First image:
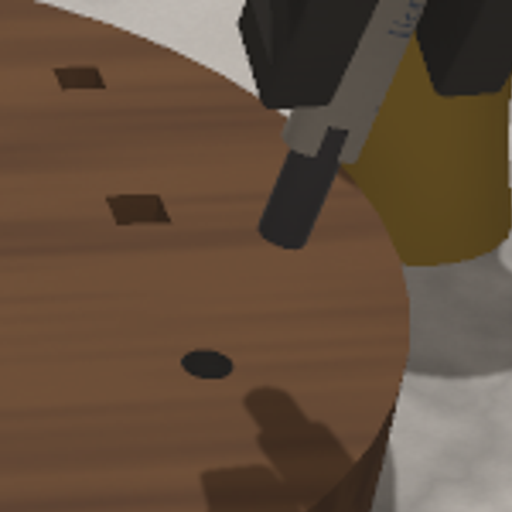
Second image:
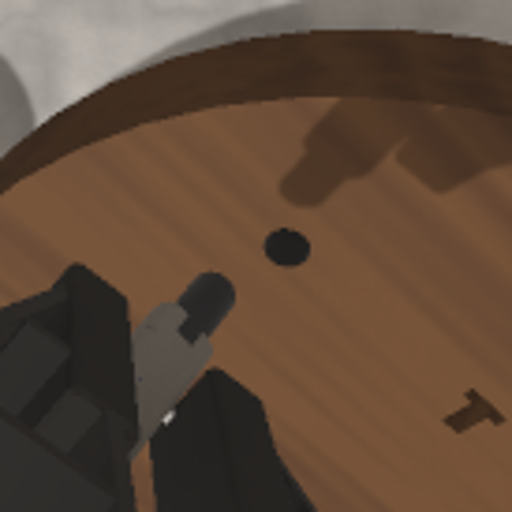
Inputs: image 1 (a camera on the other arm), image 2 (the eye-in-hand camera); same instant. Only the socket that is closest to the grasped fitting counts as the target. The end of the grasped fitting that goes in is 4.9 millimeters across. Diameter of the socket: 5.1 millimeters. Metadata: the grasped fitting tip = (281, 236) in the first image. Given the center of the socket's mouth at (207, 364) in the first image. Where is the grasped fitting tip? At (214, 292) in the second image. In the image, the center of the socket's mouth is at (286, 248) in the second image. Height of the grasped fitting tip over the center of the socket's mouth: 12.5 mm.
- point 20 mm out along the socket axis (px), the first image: (237, 175)
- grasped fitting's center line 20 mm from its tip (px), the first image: (366, 35)
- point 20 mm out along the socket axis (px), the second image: (254, 366)
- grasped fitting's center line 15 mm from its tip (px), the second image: (157, 363)
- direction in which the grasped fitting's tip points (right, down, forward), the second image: [0.43, -0.50, 0.76]
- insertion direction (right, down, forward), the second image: [0.26, -0.65, 0.71]
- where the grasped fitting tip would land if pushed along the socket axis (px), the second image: (236, 222)
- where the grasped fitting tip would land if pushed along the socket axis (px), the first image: (260, 350)
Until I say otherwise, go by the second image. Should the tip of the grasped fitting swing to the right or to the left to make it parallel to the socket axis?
left
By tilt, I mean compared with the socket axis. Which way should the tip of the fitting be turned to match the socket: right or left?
Left
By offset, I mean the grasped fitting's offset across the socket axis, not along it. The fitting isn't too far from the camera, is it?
No, it isn't.
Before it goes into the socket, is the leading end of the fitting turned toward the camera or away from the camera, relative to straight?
away
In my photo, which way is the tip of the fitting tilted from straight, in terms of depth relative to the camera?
Away from the camera
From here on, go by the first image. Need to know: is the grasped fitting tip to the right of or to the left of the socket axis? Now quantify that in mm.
right, 4.8 mm
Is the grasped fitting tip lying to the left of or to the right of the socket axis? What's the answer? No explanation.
right
